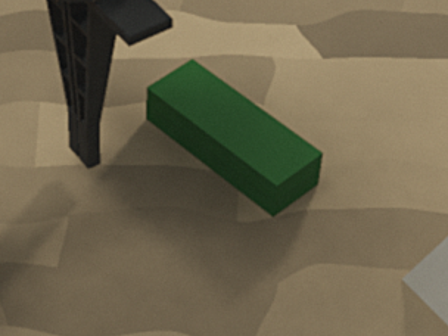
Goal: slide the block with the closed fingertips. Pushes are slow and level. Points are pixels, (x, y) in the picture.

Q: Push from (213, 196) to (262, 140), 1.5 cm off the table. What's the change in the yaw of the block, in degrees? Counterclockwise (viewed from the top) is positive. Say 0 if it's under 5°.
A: 26
